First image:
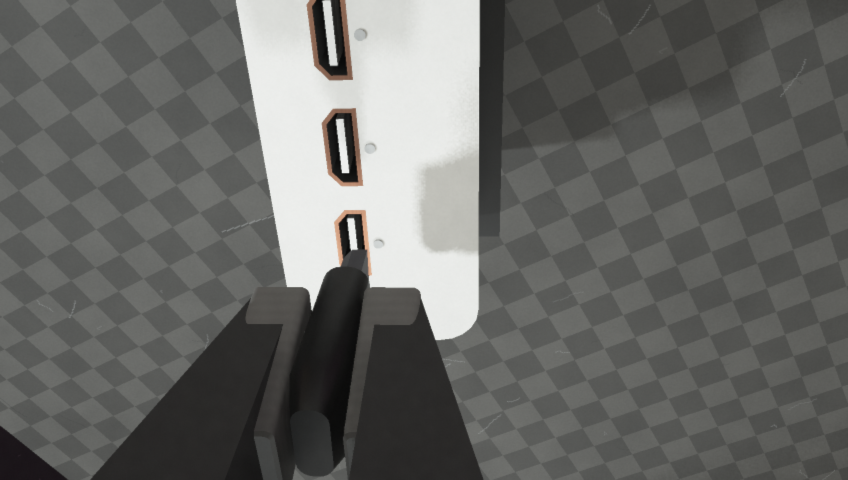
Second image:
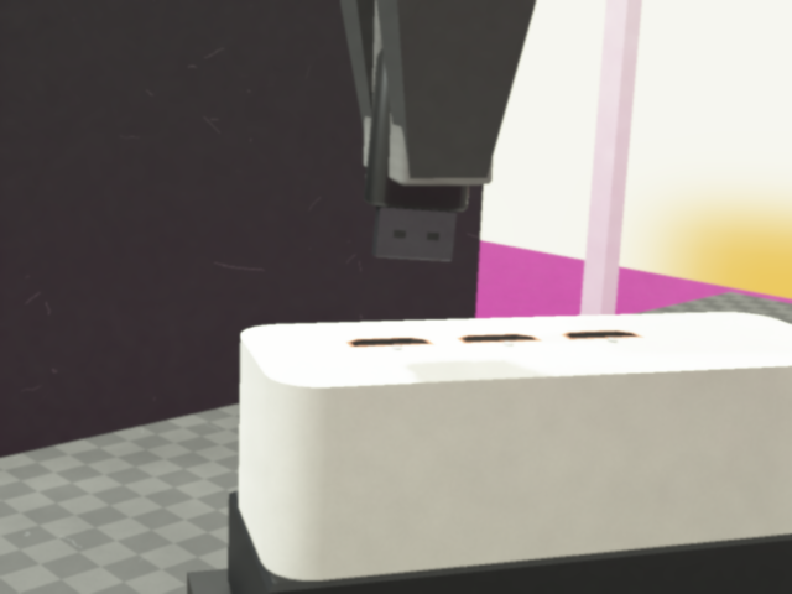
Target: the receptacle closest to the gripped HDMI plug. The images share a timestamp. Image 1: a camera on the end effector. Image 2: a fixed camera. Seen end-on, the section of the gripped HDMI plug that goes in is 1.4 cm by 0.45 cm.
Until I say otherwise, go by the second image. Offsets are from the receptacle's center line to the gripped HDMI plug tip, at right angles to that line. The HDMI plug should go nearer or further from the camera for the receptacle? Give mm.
Further, 2.0 mm.
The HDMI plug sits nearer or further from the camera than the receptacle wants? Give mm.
Nearer, 2.0 mm.
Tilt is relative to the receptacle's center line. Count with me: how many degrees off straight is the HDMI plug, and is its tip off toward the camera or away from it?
3 degrees, toward the camera.
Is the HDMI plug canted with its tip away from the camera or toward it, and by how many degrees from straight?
Tip toward the camera, 3°
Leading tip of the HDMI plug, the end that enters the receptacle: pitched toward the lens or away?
Toward the lens
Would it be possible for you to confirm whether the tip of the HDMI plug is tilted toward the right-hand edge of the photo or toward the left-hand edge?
It is tilted toward the left-hand edge.
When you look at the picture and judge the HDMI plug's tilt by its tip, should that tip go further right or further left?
The tip should go further right.
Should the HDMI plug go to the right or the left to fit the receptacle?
It should go to the left.
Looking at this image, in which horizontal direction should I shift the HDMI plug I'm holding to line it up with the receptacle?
To the left.
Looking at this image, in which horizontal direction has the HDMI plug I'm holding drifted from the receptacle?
To the right.
